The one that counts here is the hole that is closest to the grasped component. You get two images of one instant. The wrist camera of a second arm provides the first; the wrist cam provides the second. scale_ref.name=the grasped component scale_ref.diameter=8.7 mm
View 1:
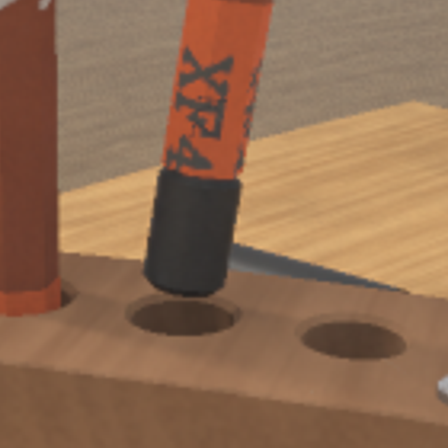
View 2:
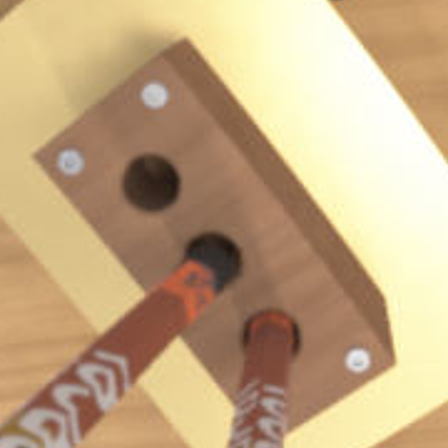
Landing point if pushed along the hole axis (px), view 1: [181, 312]
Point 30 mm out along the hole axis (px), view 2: [195, 311]
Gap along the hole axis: 3 mm
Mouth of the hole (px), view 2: [212, 262]
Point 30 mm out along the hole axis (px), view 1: [188, 33]

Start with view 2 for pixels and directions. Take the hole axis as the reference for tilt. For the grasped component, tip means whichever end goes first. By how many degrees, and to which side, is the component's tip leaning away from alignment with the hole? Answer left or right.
9 degrees, right
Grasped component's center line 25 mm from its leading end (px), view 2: [173, 303]
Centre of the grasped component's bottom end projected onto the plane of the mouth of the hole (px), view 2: [212, 263]
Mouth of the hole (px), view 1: [182, 312]
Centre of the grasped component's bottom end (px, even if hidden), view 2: [210, 267]
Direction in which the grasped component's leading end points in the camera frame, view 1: [-0.17, 0.86, 0.49]
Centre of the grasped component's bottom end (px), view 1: [182, 287]
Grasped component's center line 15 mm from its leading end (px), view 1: [205, 149]
